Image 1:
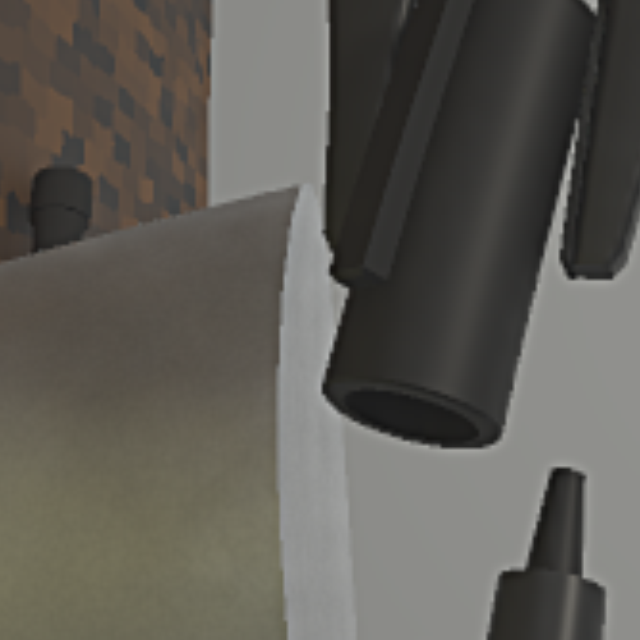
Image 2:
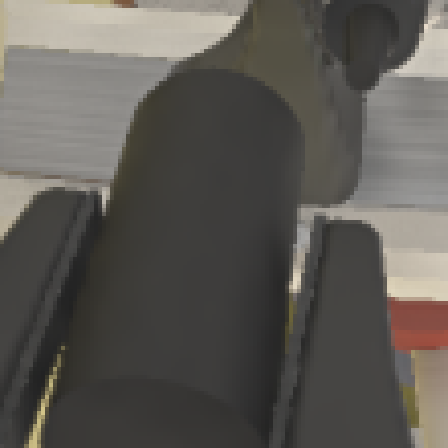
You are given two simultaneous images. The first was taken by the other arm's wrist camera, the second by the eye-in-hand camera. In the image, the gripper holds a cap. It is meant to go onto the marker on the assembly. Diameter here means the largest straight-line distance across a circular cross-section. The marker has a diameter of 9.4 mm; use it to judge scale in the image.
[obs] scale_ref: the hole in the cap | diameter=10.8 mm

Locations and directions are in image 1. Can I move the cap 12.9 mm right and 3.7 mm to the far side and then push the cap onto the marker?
Not yet. Tilt the cap's back end 2.4° left and 5.2° to the far side, pivoting on its leading end. Then make that move, and slide it straight on.
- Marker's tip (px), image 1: [567, 474]
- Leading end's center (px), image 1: [410, 417]
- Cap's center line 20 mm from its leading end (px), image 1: [470, 187]
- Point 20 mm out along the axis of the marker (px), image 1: [602, 256]
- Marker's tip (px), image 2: [361, 75]
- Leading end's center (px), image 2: [217, 143]
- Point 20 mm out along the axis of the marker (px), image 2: [334, 200]
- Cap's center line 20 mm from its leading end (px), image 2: [186, 295]
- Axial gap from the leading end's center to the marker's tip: 0.8 mm
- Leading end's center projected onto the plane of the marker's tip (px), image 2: [219, 139]
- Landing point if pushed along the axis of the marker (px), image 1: [408, 426]
